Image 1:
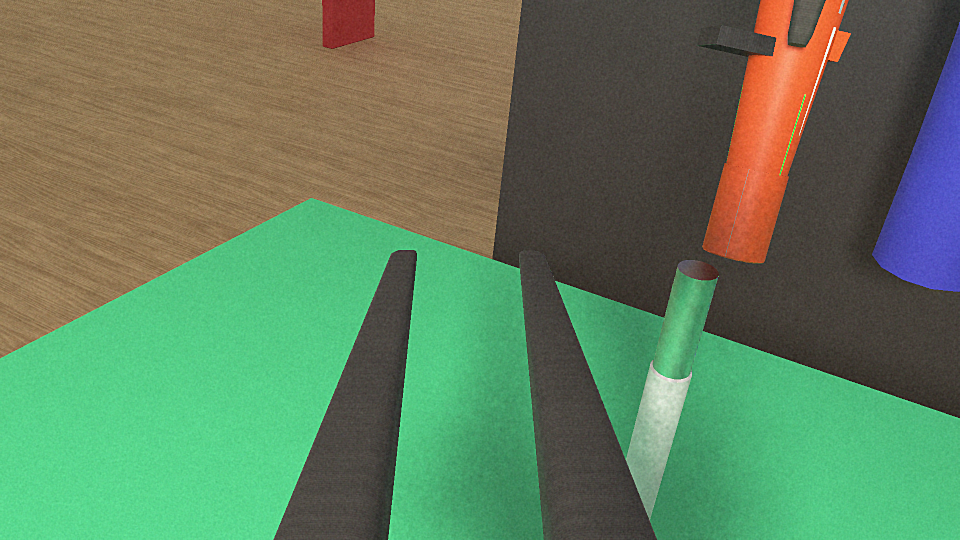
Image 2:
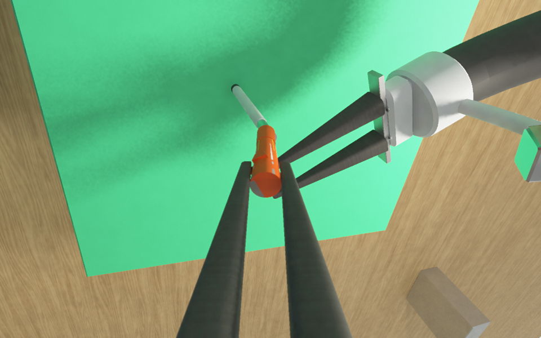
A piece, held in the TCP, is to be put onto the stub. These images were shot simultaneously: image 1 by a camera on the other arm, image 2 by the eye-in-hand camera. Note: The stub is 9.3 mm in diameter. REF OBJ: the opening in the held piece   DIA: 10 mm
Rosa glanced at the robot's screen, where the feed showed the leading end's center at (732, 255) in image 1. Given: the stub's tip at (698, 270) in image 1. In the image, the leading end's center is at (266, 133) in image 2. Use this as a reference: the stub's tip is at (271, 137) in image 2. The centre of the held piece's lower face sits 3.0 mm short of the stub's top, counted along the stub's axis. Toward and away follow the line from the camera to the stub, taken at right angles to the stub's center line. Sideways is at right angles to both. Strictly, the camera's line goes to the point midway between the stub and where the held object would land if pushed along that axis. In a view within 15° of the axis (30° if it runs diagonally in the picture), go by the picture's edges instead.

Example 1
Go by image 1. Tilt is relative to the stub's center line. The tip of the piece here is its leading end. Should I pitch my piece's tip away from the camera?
Yes.
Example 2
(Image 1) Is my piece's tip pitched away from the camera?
No.
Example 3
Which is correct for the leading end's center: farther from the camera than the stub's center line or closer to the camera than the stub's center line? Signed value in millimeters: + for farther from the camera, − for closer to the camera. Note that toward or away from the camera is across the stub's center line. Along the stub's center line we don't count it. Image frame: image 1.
6
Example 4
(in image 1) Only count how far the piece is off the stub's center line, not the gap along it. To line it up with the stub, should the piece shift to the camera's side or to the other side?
the camera's side
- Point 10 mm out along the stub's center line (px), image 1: (708, 231)
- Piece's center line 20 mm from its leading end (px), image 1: (756, 169)
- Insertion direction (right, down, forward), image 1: [-0.09, 0.86, 0.50]
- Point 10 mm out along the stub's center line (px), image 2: (275, 143)
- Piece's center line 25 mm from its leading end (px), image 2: (265, 148)
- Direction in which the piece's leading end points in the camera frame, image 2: [-0.01, -0.54, 0.84]
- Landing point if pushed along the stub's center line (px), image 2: (264, 131)
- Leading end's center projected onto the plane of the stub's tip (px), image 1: (729, 266)
